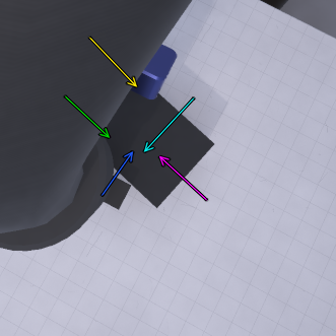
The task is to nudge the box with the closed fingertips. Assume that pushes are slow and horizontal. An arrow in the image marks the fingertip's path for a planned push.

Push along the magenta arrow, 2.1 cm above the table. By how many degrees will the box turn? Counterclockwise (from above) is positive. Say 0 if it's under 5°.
0
